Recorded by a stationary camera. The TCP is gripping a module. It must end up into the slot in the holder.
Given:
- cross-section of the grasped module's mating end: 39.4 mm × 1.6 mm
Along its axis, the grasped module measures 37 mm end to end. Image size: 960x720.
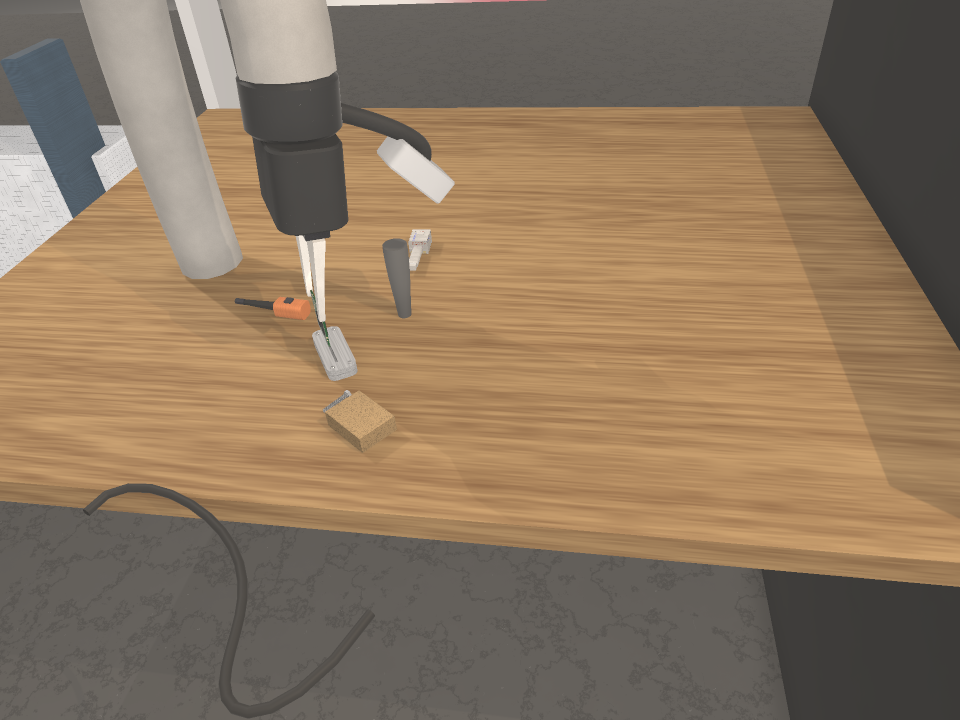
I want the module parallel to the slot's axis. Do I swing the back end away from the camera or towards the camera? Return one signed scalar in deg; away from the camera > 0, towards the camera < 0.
0
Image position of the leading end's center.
[324, 335]
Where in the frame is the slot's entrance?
[331, 349]
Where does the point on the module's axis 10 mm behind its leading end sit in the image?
[322, 326]
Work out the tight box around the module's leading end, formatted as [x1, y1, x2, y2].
[318, 323, 330, 346]
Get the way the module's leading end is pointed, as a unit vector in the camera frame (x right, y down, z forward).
[0.06, 0.77, 0.63]
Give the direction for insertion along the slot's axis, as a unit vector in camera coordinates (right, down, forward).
[0.06, 0.77, 0.63]
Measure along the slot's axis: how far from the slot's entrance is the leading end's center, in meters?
0.019 m
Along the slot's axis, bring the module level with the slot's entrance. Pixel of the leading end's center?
[328, 351]
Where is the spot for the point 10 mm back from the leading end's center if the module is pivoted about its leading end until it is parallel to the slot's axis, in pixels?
[322, 326]
